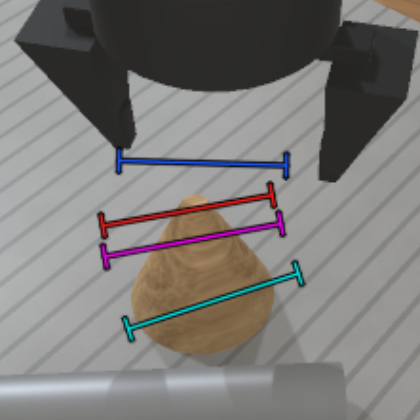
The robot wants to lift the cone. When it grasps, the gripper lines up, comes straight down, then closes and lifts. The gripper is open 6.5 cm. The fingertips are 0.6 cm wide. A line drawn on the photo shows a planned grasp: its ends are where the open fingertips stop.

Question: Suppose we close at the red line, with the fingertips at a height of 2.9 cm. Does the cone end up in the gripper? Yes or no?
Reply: No
